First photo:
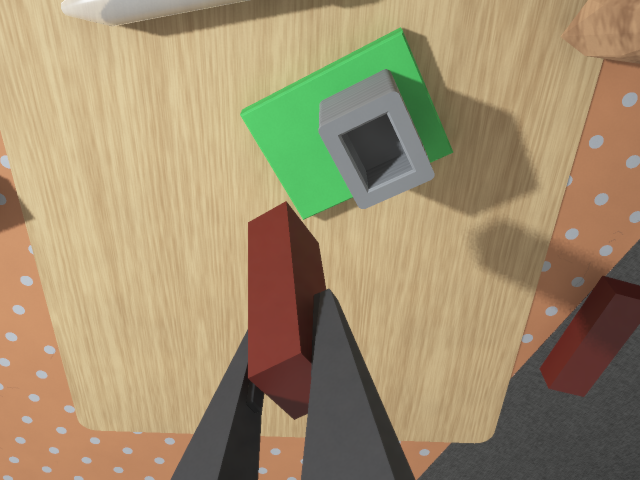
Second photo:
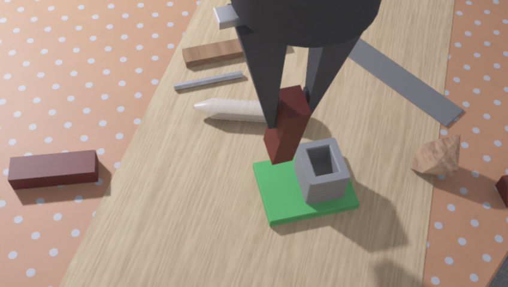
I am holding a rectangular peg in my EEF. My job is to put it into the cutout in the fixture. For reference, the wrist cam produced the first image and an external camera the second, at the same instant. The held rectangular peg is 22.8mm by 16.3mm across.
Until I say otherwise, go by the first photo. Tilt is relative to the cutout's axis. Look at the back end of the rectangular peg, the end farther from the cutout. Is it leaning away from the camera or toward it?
Away
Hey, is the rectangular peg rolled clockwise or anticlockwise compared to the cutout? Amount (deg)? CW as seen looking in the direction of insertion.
Anticlockwise, 4°
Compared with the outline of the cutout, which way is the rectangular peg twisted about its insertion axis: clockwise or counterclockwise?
It's twisted counterclockwise.
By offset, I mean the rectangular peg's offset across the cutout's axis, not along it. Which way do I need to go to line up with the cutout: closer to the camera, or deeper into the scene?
Closer to the camera.
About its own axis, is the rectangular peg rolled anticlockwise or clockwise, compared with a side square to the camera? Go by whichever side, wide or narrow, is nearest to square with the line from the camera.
Anticlockwise
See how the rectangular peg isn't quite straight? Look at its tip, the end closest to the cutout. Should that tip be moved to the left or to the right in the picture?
Right
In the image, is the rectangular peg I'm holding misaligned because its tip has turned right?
No
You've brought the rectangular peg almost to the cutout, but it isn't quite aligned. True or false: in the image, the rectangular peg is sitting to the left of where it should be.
True
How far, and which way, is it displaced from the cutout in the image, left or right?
36 mm left
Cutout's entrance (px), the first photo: (377, 153)
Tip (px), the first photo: (284, 232)
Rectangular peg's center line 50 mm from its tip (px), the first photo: (292, 331)
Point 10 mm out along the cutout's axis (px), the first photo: (379, 163)
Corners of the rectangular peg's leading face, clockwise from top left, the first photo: (248, 222), (286, 200), (318, 243), (282, 262)
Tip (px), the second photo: (277, 149)
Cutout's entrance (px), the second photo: (323, 160)
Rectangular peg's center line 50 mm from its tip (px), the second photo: (288, 117)
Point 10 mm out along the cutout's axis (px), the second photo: (324, 153)
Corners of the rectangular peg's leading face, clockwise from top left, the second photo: (263, 138), (283, 134), (292, 160), (272, 165)
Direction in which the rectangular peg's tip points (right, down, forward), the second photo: [-0.12, 0.45, 0.88]
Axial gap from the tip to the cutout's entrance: 0.029 m
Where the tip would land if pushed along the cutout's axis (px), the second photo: (275, 170)
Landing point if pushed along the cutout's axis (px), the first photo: (288, 196)
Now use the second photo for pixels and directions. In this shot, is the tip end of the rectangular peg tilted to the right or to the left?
It's tilted to the left.
